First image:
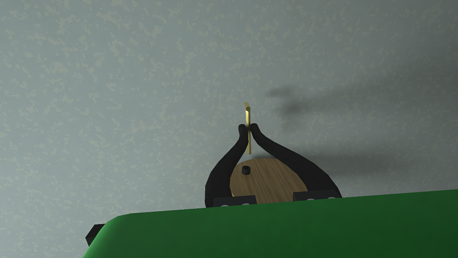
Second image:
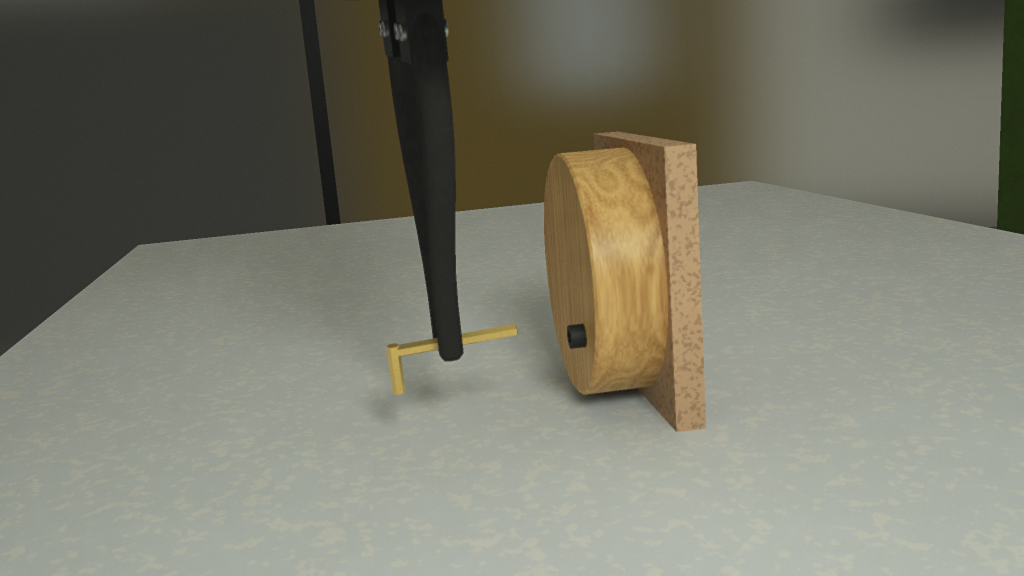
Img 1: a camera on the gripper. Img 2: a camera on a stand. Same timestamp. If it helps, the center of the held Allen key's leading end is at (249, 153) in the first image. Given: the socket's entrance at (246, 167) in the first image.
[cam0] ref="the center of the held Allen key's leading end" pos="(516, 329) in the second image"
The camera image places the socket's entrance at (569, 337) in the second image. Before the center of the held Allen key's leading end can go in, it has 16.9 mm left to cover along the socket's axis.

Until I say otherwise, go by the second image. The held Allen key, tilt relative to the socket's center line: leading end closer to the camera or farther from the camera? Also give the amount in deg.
5 degrees farther
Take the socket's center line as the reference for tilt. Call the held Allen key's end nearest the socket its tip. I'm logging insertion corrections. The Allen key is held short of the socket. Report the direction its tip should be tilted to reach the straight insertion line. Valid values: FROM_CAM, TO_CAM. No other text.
TO_CAM
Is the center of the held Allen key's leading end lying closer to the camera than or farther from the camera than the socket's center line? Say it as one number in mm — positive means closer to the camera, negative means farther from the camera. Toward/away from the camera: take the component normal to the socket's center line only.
1.3
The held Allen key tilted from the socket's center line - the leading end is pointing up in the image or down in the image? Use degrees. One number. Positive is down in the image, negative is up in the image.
-4
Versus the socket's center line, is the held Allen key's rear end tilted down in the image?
Yes
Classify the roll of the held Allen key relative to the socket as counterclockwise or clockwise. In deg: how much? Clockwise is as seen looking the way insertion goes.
Unclear from this view: probably between 33 degrees clockwise and 4 degrees counterclockwise. A closer look or another angle would help.
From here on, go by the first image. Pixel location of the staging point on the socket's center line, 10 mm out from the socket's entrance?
(247, 158)
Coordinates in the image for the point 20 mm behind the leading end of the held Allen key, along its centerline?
(248, 131)
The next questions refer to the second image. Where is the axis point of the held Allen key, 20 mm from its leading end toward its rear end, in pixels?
(454, 340)
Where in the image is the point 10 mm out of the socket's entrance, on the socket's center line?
(538, 340)
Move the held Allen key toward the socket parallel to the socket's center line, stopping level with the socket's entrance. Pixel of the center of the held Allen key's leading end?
(568, 323)
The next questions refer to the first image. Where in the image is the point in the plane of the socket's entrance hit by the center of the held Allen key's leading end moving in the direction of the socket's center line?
(247, 170)
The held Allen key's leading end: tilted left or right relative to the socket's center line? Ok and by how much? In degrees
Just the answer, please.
6 degrees right
